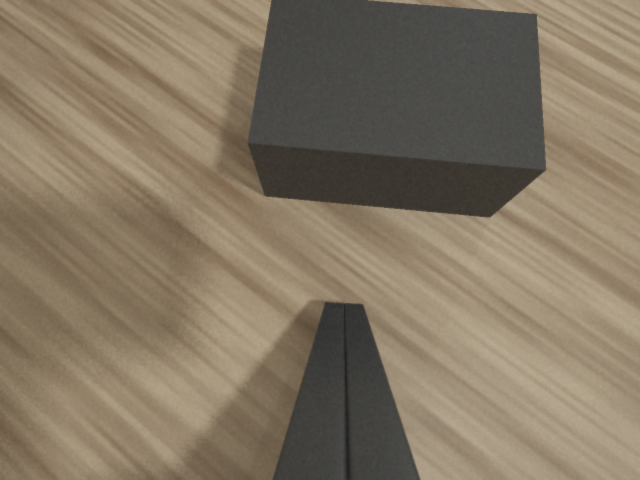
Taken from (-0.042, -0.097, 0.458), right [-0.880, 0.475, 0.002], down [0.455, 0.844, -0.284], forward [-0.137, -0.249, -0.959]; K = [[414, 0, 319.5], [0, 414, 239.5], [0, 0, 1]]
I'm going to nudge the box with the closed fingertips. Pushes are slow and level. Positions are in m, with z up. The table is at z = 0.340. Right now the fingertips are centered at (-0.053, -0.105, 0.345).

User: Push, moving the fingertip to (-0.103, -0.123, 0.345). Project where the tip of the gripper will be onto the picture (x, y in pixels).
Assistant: (459, 179)

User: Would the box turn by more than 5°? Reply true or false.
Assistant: true

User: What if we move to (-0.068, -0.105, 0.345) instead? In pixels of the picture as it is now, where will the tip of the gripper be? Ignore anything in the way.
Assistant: (390, 287)
